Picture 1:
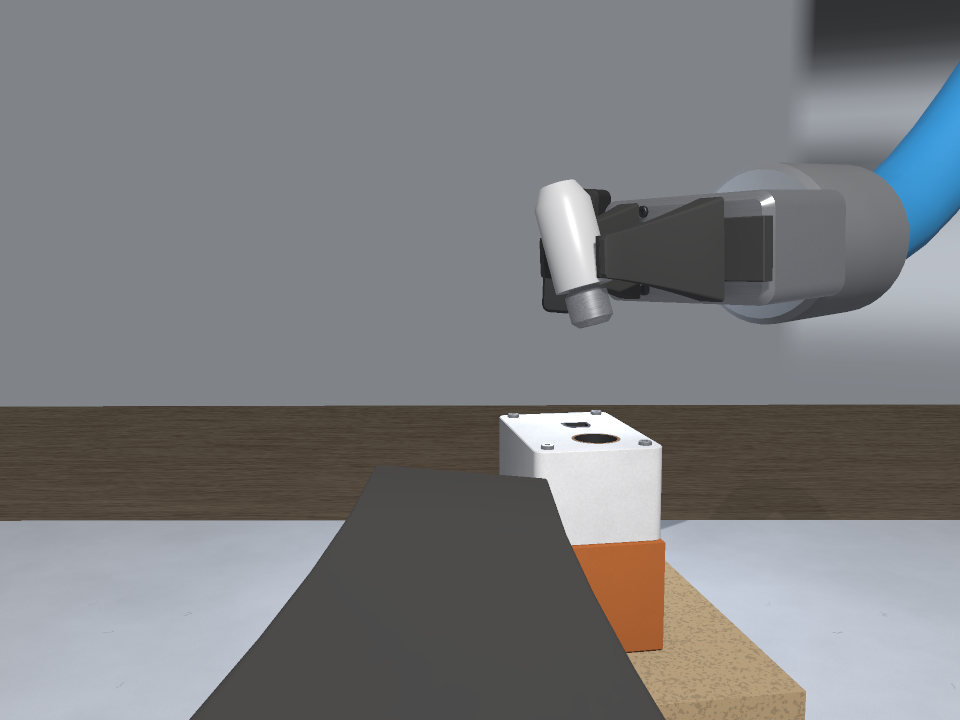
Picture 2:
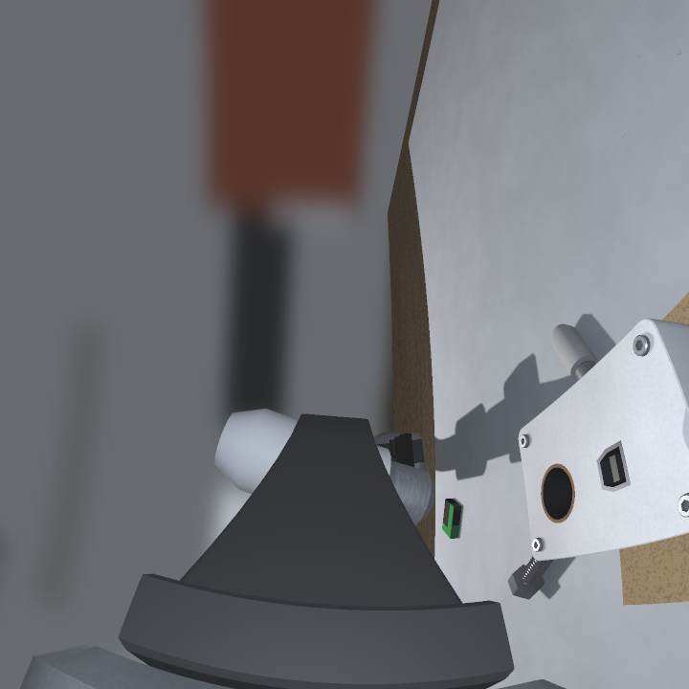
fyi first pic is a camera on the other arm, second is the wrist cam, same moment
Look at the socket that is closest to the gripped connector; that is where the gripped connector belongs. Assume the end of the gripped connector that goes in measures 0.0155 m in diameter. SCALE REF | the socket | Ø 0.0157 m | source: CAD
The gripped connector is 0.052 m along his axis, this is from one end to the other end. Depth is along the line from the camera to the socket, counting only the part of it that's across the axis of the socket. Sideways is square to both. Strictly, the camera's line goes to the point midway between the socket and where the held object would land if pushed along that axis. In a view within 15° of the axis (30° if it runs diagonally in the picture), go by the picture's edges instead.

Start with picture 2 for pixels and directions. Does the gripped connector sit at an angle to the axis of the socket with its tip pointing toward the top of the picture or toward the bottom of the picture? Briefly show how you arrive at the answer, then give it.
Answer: Tip at (424, 501)
50 mm back along its center line: (232, 441)
If it were straight, that would be at (227, 492)
The difference has a component of 49.1 px toward the top of the picture
At about 3.99 px/mm, that's 49.1 / 3.99 = 12.3 mm
Its tail end leans asin(12.3 / 50) = 14° that way, so its tip points toward the bottom of the picture
Final answer: Down
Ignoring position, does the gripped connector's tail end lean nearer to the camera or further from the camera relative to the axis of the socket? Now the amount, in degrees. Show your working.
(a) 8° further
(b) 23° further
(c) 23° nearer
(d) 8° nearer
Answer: If it were straight, the gripped connector would be seen about 75° from end-on
It's seen about 67° from end-on
Its tail end leans 75 - 67 = 8° nearer to the camera, so its tip points further from the camera
Final answer: d
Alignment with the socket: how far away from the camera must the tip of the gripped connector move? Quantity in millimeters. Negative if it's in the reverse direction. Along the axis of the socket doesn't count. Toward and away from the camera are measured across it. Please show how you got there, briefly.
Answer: Picture 2: tip at (424, 501), socket at (556, 493)
Picture 1: tip at (593, 324), socket at (595, 438)
Let g be the gap along the axis, d the offset away from picture 2's camera, and s the offset downward in picture 2
s ≈ -1.0 mm
In picture 2 it looks 33.1 mm out along the axis: 0.81 g + 0.58 d = 33.1
In picture 1 it looks 40.8 mm out along the axis: 0.98 g - 0.21 d + 0.03 s = 40.8
Solving: g = 41.5 mm, d = -0.9 mm
Final answer: +0.9
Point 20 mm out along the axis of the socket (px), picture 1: (596, 384)
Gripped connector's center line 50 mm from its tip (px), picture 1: (558, 191)
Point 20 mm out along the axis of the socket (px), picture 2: (498, 500)
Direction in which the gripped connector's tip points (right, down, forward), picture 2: [0.94, 0.33, 0.06]
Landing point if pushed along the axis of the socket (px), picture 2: (559, 489)
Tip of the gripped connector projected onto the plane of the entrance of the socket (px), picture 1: (592, 437)
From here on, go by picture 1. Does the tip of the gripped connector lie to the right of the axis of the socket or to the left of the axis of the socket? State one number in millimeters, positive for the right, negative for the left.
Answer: -1.2
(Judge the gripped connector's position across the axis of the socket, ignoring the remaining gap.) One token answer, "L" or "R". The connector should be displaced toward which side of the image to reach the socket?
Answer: R
